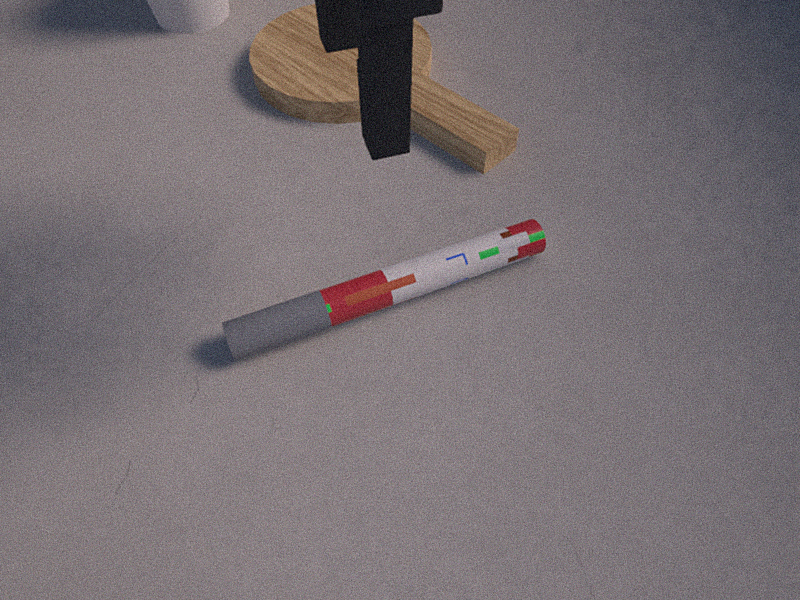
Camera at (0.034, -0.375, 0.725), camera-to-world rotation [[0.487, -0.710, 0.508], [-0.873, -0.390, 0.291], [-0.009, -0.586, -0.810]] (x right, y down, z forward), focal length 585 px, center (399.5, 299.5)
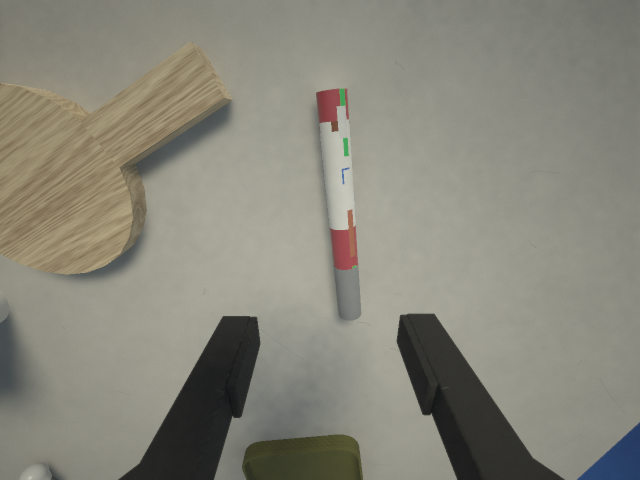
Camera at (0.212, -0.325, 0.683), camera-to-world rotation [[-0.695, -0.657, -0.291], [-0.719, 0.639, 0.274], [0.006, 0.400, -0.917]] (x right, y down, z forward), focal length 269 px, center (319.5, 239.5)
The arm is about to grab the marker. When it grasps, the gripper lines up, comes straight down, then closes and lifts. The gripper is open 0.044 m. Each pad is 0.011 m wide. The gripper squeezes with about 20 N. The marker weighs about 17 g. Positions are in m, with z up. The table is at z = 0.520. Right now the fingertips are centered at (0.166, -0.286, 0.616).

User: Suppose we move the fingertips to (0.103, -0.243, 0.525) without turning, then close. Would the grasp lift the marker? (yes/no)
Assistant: no

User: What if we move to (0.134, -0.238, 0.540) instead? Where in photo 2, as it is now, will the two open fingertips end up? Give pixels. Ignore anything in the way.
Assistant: (271, 315) and (338, 314)

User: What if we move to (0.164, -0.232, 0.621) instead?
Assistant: (163, 423) and (285, 422)

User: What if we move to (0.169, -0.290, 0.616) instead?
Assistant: (261, 317) and (403, 315)

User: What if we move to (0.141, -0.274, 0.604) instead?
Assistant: (294, 359) and (405, 357)

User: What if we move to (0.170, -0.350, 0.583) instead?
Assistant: (387, 162) and (508, 160)

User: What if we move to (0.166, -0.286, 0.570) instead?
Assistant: (278, 260) and (371, 259)

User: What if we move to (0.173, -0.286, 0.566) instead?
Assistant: (269, 248) and (360, 246)
